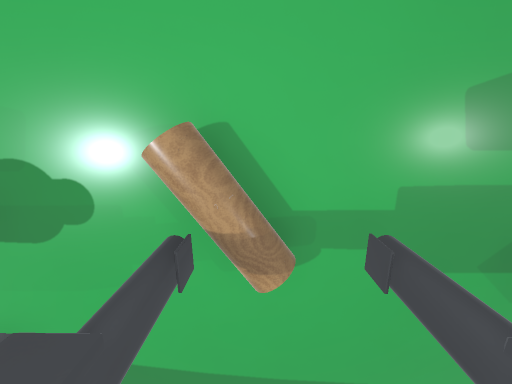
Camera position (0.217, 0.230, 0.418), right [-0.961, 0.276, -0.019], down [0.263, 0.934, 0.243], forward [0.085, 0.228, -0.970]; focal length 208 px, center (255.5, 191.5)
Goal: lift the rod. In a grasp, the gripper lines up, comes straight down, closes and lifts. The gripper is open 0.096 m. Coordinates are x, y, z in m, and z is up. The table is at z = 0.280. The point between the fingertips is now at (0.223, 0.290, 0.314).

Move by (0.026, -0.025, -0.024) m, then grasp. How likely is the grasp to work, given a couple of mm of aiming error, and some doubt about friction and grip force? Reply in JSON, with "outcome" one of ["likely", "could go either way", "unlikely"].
{"outcome": "likely"}
